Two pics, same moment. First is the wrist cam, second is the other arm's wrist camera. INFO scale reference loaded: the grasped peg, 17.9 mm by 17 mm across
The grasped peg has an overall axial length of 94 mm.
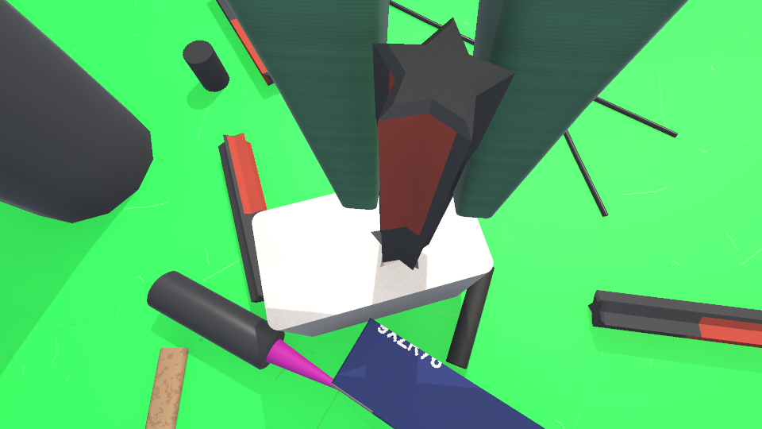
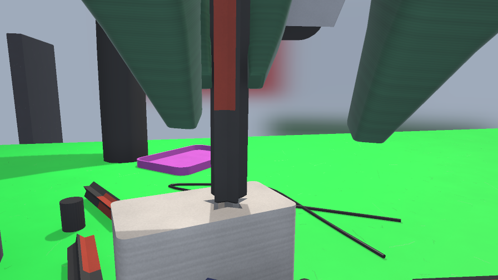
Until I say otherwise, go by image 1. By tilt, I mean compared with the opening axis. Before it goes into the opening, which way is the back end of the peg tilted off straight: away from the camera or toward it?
The back end is tilted 2° toward the camera.

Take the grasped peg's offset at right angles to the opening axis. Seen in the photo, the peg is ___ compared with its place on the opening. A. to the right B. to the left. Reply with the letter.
A

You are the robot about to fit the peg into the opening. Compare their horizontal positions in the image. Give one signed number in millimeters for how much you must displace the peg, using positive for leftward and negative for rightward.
+1.0 mm

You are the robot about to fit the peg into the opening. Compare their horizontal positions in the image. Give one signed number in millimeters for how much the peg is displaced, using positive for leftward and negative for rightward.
-1.0 mm

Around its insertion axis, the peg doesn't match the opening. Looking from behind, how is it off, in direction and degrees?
Clockwise by 12°

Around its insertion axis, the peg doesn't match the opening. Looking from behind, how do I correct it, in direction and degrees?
Counter-clockwise by 12°

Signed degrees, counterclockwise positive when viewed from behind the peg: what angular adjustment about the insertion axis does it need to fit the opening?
+12

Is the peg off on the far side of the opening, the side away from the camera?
No

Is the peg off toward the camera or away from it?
toward

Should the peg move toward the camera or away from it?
away
